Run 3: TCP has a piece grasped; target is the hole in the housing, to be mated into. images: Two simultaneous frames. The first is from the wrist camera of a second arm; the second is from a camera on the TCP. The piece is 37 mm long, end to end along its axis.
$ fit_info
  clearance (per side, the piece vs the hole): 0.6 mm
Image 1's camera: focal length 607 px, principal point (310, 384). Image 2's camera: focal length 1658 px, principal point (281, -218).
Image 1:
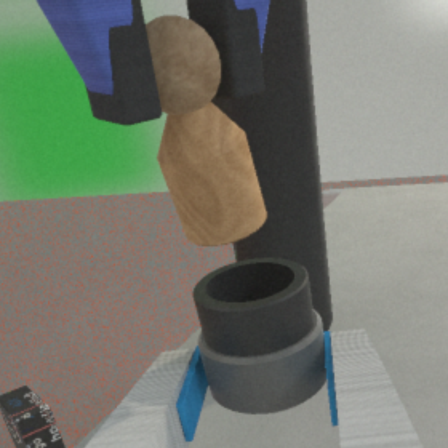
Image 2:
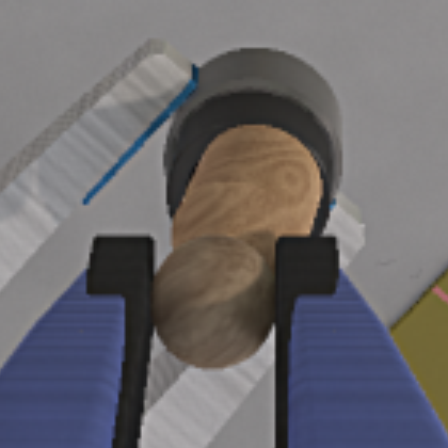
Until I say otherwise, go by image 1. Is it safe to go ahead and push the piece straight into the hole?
No. Swing the piece's back end 5° right and 6° farther from the camera, pivoting on its leading end. Shift the piece 0.0024 m right and 0.0073 m closer to the camera. Then guide it straight in.
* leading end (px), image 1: (226, 226)
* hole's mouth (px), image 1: (250, 281)
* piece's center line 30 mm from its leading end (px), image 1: (175, 63)
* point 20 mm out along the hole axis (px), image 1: (230, 179)
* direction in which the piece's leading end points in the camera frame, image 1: [0.20, 0.73, 0.65]
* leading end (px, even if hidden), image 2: (260, 180)
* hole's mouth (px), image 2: (248, 198)
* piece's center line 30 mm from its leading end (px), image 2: (212, 304)
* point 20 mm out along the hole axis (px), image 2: (240, 271)
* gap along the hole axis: 0.0093 m
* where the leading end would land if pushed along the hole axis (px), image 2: (263, 149)
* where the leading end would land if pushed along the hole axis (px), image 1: (235, 269)
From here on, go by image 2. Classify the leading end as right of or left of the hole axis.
right
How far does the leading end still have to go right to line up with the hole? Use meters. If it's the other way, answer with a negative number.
-0.0013
